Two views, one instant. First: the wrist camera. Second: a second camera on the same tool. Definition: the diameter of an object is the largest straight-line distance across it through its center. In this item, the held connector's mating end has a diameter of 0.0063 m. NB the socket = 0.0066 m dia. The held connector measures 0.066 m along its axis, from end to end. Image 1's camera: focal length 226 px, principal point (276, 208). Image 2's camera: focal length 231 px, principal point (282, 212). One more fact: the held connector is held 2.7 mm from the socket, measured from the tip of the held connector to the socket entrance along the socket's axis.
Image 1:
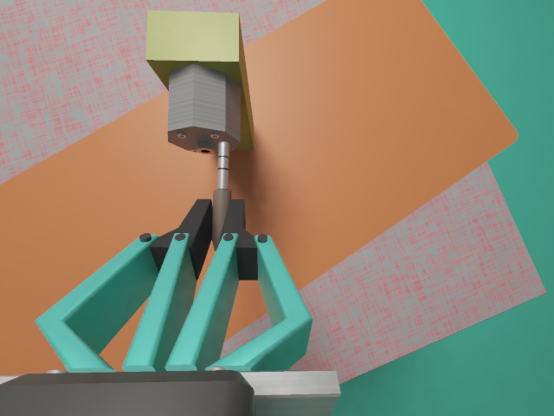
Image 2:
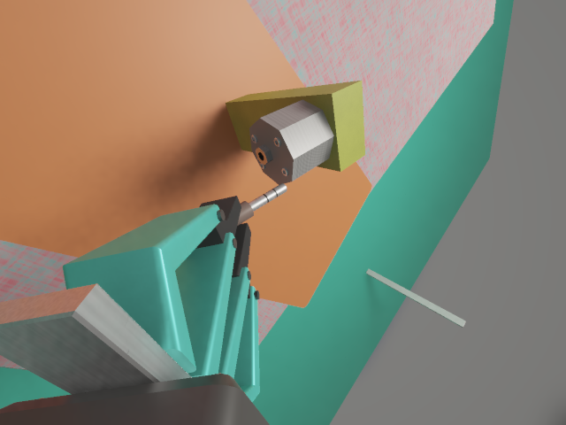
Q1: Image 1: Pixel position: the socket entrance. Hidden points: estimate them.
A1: (205, 151)
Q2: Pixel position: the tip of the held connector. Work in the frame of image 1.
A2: (224, 142)
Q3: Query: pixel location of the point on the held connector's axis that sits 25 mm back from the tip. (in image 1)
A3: (222, 182)
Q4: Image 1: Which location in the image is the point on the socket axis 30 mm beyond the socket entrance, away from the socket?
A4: (204, 192)
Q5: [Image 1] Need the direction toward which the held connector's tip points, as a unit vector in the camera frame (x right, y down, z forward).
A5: [0.01, -1.00, 0.09]
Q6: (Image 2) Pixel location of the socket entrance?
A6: (261, 156)
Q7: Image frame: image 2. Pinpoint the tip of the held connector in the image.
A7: (284, 186)
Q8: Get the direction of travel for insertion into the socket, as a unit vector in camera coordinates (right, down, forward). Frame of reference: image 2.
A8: [0.74, -0.51, 0.43]
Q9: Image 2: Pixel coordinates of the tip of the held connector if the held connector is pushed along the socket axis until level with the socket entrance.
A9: (287, 185)
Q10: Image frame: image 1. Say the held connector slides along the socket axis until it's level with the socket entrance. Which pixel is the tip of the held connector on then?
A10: (224, 138)
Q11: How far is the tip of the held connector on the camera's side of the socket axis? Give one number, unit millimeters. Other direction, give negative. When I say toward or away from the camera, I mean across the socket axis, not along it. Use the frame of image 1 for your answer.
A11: 26.8
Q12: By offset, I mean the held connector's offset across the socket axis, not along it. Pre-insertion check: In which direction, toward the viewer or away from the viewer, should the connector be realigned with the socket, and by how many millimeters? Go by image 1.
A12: Away from the viewer, 26.8 mm
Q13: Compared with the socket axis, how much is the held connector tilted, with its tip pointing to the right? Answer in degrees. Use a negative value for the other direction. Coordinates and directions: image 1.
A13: 1
